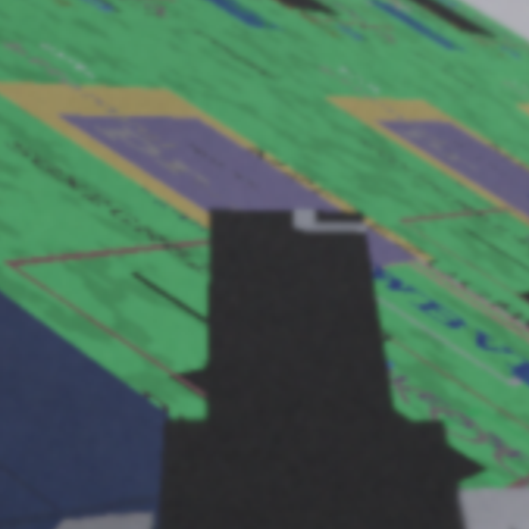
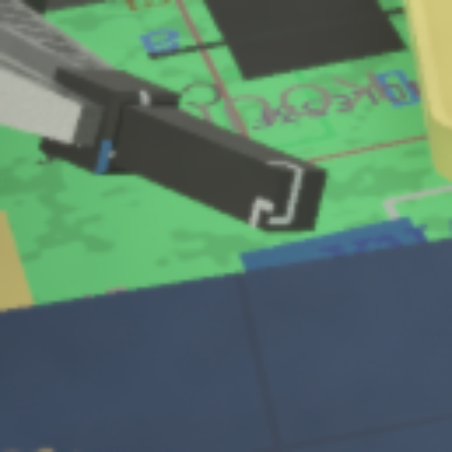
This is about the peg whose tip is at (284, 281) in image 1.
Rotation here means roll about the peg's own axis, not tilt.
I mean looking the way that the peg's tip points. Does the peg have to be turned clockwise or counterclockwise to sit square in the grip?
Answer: Counterclockwise

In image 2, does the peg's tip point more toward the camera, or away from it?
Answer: Toward

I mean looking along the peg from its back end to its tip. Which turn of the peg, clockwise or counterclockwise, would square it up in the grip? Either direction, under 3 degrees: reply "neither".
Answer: Counterclockwise

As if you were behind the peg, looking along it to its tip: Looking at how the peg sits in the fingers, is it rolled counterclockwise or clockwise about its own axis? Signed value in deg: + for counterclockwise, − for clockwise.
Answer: -4.8

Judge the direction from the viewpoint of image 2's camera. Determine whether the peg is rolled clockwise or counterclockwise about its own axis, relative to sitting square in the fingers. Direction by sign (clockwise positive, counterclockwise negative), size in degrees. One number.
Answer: -4.8
